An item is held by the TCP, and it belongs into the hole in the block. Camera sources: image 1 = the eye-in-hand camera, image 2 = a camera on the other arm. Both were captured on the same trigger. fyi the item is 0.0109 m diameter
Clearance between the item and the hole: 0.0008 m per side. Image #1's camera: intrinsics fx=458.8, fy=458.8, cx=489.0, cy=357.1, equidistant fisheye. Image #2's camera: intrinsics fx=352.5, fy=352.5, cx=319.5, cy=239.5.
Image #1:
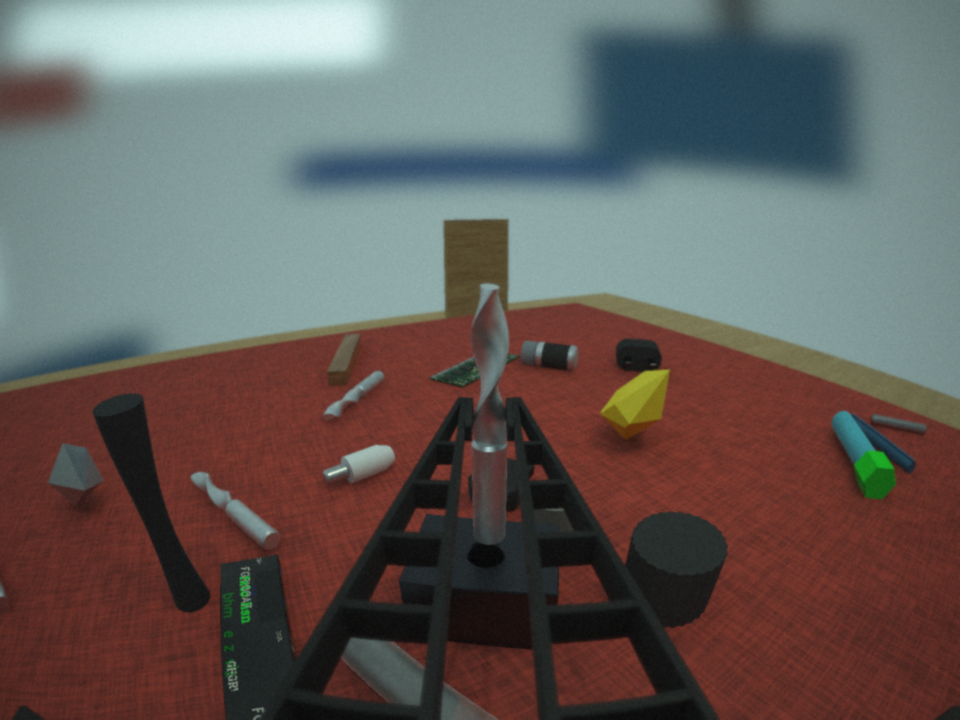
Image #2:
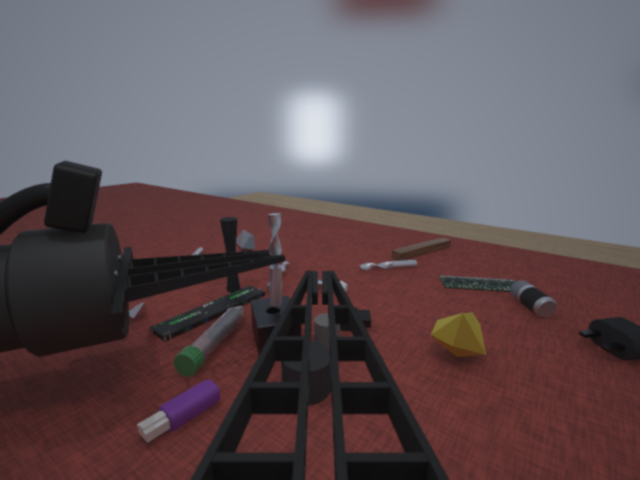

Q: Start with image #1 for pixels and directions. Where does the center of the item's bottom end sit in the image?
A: (489, 536)
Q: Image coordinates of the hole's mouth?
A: (485, 554)
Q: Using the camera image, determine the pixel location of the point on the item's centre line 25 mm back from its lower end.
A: (489, 476)
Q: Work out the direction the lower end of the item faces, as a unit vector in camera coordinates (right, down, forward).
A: [0.00, 0.95, 0.30]
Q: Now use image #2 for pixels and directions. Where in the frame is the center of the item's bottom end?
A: (276, 304)
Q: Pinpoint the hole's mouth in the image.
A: (273, 310)
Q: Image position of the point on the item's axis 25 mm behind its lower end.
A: (275, 279)
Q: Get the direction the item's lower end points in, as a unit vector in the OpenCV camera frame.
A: [-0.02, 0.95, 0.30]
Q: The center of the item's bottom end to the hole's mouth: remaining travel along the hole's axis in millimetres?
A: 5.7 mm
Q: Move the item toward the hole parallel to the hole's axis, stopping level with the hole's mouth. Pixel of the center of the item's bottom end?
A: (276, 310)
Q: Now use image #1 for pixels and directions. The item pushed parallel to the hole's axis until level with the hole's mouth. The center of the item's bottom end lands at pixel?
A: (489, 548)
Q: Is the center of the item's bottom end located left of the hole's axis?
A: No
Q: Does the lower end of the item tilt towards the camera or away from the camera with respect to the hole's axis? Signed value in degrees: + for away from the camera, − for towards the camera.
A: -1
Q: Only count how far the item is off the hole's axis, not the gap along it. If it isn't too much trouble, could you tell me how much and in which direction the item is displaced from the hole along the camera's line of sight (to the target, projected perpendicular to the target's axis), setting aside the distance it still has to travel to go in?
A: 2.7 mm away from the camera
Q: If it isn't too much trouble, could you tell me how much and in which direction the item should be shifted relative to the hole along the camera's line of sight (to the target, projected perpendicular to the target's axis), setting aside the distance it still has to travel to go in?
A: 2.7 mm toward the camera
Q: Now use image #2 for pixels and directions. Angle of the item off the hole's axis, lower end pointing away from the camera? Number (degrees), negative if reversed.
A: 0
